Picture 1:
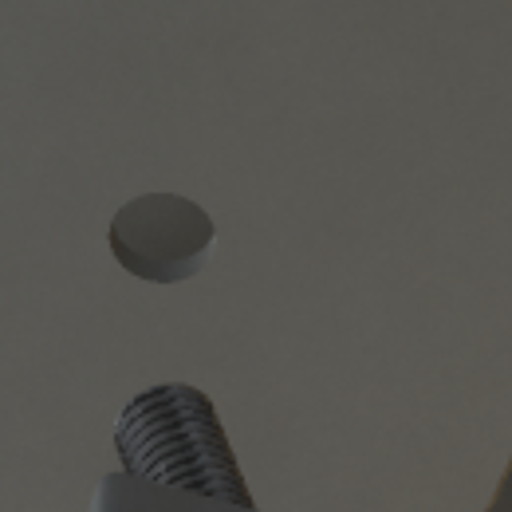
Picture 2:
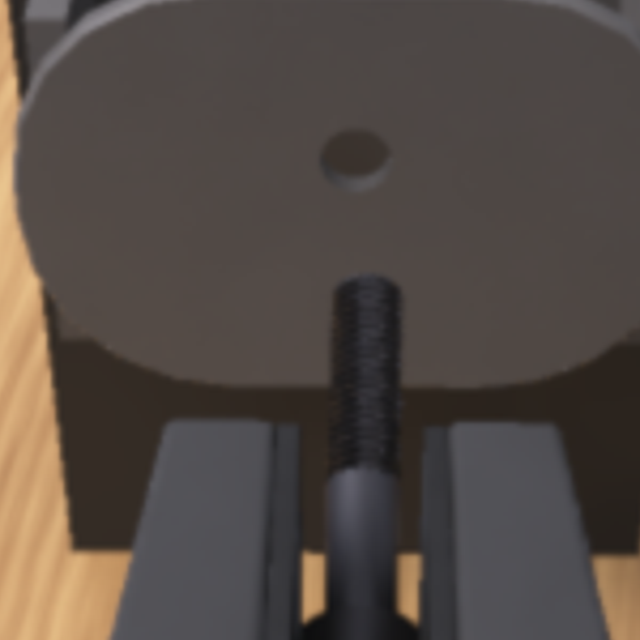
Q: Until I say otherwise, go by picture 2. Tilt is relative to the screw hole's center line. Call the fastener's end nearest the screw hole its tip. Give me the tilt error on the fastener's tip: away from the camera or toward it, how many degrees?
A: Toward the camera, 19°

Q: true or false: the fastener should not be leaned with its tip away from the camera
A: false

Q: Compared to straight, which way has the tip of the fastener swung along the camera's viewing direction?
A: Toward the camera

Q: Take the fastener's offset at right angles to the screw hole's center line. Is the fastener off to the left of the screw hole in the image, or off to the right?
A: It's off to the right.

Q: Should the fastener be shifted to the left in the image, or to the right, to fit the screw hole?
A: It should be shifted to the left.
